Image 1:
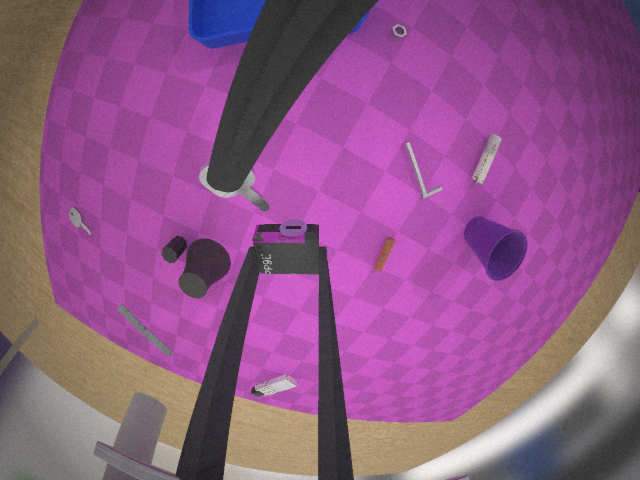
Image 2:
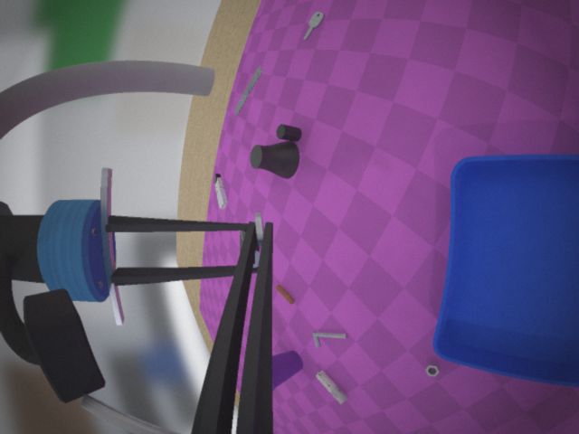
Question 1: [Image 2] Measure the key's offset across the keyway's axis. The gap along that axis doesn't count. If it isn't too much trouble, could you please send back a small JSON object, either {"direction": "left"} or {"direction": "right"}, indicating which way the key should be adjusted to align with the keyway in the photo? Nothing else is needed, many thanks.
{"direction": "left"}
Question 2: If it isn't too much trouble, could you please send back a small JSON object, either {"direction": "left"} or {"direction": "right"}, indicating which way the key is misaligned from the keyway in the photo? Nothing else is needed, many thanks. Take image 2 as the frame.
{"direction": "right"}
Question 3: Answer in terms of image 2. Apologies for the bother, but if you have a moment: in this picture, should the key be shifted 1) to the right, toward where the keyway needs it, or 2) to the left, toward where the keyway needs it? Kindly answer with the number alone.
2
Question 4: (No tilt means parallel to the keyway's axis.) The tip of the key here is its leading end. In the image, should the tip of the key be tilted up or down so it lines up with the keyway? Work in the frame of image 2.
up
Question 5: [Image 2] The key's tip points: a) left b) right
b
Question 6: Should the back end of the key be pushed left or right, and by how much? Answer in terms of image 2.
Right, 19.2°
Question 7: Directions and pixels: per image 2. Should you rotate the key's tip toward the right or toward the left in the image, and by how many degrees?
Toward the left, 19.2°
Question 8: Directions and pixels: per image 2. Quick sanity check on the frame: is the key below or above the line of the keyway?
Above
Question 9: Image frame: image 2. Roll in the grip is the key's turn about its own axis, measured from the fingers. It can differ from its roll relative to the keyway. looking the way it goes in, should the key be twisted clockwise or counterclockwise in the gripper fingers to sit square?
clockwise
